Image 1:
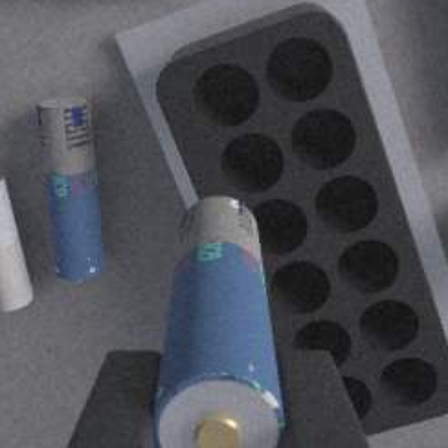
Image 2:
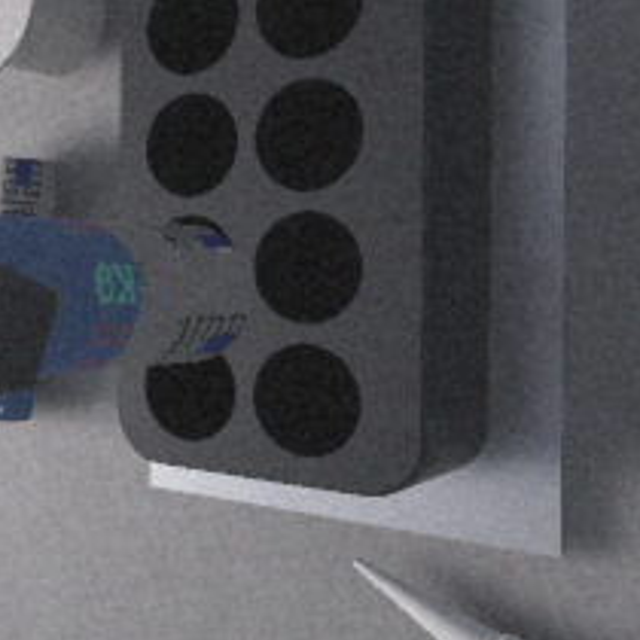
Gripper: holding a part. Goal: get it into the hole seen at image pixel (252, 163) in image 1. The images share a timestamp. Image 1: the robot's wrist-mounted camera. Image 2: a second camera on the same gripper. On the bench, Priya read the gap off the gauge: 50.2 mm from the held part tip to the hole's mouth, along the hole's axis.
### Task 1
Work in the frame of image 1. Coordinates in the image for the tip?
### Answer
x=218, y=231

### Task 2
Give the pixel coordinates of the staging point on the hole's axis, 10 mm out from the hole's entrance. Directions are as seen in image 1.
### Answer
x=252, y=174

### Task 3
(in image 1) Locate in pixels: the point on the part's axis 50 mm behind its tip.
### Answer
x=218, y=364

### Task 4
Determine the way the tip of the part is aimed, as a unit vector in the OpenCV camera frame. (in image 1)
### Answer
[0.00, -0.25, 0.97]

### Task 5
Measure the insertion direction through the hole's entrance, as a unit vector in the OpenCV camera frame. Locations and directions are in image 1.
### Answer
[0.04, -0.27, 0.96]

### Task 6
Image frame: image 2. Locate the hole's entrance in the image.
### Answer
x=306, y=267

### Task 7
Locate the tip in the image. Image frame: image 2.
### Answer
x=191, y=293

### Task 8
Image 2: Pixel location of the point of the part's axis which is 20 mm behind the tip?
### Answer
x=98, y=295

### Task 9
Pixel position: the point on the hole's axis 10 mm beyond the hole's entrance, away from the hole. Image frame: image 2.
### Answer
x=279, y=267

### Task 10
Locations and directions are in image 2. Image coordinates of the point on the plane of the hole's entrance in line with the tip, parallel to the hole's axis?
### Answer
x=349, y=288

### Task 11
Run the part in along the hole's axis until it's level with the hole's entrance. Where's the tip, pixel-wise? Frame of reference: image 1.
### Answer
x=225, y=161

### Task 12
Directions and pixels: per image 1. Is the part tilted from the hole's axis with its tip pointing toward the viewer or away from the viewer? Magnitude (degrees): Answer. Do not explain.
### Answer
away, 1 degree

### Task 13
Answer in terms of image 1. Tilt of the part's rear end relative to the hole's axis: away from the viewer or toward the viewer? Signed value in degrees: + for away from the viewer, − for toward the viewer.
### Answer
-1

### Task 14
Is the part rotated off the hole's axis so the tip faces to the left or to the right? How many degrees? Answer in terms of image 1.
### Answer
left, 2 degrees

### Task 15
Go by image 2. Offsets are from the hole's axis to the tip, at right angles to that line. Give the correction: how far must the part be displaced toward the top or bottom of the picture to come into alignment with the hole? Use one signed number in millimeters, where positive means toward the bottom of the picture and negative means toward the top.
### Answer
-3.7 mm

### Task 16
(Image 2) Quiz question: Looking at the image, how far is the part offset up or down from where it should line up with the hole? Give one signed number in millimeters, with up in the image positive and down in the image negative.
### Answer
-3.7 mm
